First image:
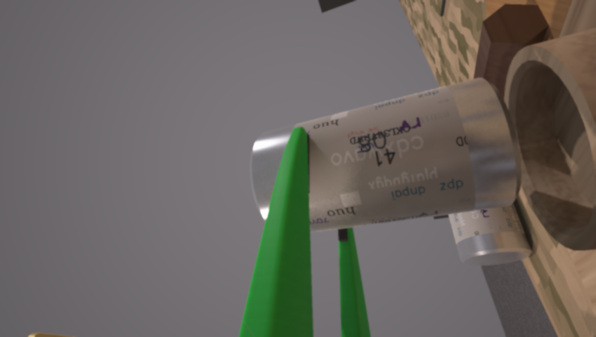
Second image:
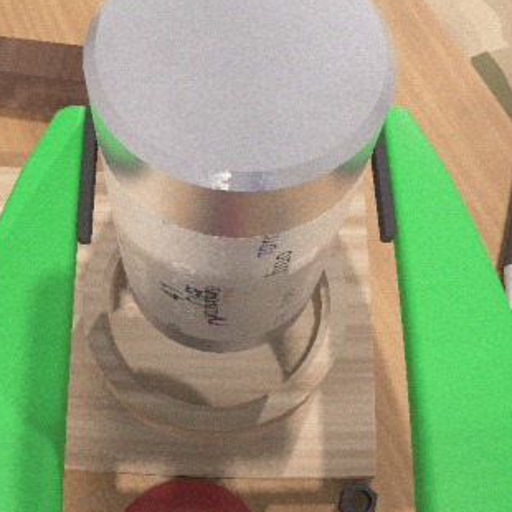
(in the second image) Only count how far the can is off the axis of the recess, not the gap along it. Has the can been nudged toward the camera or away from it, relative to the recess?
Away from it
